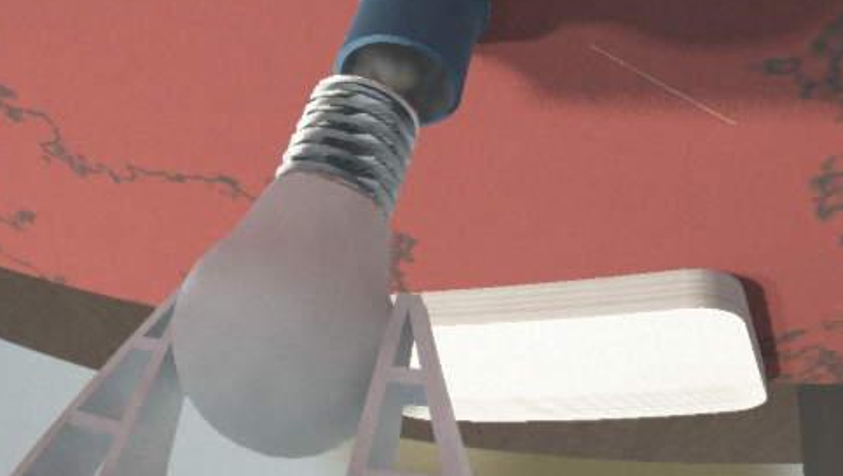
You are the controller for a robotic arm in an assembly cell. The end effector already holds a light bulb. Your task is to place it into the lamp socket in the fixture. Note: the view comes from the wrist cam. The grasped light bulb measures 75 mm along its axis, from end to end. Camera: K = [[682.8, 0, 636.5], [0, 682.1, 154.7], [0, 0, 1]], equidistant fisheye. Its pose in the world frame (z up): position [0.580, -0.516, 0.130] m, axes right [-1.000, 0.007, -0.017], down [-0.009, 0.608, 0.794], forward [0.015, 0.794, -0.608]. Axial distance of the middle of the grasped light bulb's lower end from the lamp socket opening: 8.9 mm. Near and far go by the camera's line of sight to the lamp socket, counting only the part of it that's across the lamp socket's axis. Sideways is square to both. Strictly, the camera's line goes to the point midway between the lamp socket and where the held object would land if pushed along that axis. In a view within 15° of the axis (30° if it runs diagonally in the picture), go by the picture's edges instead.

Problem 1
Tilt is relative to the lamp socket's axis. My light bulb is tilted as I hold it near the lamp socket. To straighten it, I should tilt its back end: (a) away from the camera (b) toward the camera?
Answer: b

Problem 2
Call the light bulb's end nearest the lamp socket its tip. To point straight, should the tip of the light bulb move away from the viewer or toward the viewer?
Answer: away

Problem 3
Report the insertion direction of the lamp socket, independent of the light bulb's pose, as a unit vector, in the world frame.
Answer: [0.00, 0.00, -1.00]

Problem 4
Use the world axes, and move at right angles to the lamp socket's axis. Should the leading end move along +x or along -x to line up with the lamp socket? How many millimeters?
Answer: -x, 4.3 mm

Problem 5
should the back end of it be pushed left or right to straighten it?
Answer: right

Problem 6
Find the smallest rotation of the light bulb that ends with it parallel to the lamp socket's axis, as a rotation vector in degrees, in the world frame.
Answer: [1, -4, 0]

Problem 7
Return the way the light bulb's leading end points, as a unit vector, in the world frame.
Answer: [-0.07, -0.02, -1.00]

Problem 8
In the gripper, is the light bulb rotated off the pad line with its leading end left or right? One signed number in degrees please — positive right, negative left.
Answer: 5
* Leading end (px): (367, 110)
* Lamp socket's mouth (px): (396, 85)
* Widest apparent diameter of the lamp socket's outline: 117 px
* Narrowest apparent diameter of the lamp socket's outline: 77 px
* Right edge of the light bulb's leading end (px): (416, 129)
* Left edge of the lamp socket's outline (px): (341, 66)
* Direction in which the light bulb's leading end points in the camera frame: [0.09, -0.81, 0.59]
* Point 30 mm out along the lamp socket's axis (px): (363, 195)
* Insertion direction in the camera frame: [0.02, -0.79, 0.61]
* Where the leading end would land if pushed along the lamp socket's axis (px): (377, 80)
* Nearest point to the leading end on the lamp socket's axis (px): (387, 115)
